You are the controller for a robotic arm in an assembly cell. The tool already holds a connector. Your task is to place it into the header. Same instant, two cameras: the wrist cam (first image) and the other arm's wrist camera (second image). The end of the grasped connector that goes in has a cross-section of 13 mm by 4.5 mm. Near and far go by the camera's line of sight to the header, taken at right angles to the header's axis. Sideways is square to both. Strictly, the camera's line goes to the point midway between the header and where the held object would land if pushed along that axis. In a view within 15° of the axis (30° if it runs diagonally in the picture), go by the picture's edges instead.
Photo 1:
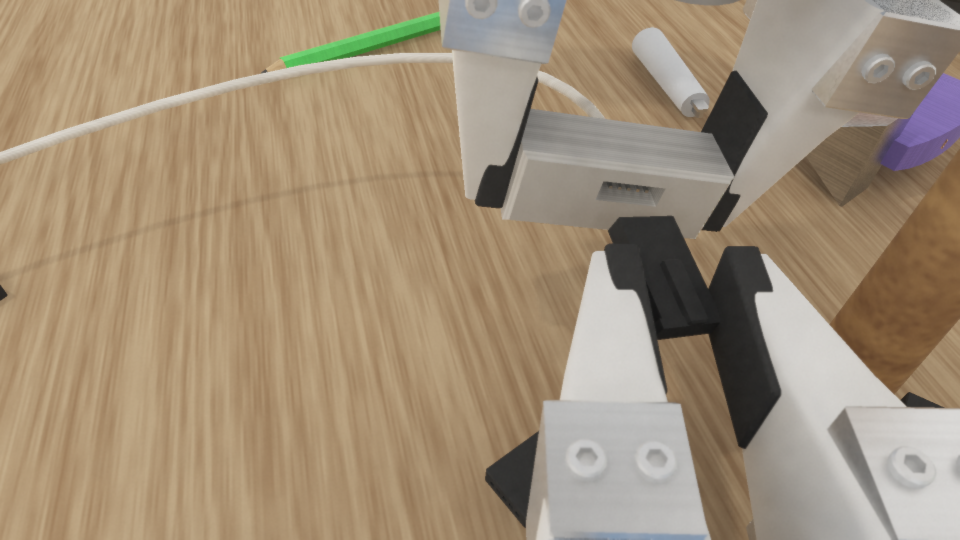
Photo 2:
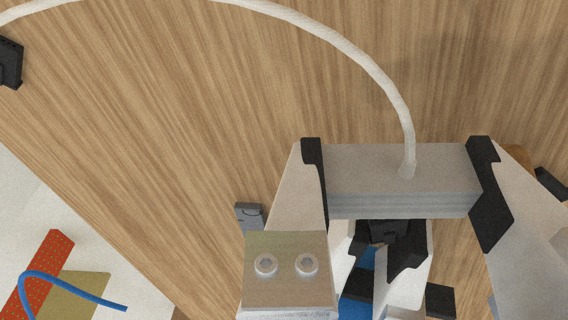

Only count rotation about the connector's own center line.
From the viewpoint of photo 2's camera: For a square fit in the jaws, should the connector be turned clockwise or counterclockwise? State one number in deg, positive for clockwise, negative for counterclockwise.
19
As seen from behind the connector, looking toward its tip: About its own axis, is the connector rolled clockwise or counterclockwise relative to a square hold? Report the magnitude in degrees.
clockwise, 19 deg
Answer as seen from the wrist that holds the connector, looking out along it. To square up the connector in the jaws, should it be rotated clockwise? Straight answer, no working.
no
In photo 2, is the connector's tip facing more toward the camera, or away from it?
toward
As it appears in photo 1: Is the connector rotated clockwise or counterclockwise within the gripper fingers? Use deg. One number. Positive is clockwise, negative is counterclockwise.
19
